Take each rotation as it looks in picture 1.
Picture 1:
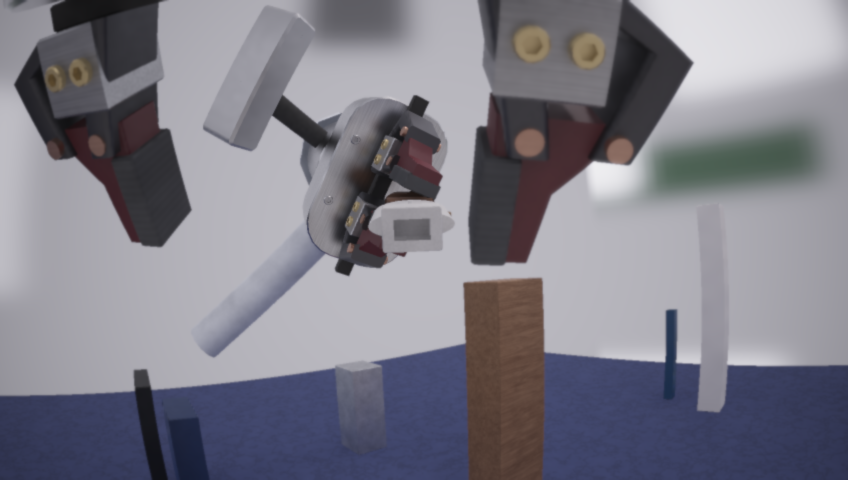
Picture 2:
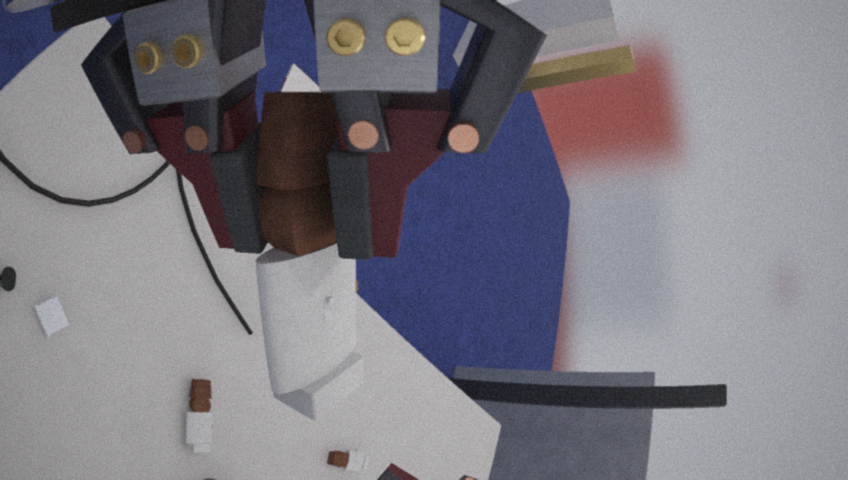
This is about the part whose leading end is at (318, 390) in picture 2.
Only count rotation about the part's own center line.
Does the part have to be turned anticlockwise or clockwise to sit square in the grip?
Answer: Clockwise
